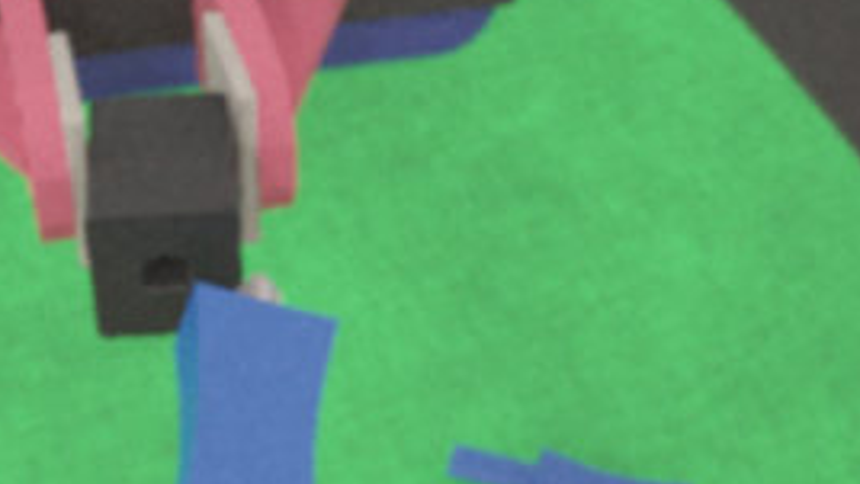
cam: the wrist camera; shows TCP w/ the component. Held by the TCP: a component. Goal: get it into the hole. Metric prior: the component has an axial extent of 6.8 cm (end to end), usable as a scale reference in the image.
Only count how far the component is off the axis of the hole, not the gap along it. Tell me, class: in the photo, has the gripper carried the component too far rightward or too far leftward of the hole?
It has carried it too far rightward.

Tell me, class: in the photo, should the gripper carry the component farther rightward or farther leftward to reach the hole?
It should carry it farther leftward.

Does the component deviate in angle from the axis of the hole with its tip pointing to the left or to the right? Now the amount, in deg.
7° right

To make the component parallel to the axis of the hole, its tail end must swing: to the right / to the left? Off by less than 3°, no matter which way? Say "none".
right

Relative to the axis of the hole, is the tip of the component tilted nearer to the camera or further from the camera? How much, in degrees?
0°

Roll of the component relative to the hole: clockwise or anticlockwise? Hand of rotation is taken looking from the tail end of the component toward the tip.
clockwise

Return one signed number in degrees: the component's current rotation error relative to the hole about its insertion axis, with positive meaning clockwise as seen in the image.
18

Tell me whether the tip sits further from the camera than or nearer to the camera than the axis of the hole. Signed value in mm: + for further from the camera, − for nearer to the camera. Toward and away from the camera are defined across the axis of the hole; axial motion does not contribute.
+1.4

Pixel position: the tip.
(259, 281)

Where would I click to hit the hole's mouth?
(166, 277)

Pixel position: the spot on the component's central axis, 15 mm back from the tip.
(252, 378)

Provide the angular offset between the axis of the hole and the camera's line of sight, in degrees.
38

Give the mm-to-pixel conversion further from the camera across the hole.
7.5

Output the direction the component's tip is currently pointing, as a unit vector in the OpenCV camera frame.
[0.10, -0.64, 0.76]

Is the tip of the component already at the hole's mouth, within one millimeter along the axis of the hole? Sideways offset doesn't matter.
yes

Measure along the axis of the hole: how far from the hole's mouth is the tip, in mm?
0.3 mm

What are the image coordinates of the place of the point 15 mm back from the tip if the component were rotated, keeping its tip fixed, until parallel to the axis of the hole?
(270, 377)

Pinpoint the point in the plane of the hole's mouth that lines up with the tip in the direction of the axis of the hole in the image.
(259, 280)

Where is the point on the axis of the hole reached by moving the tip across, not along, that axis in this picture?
(166, 278)
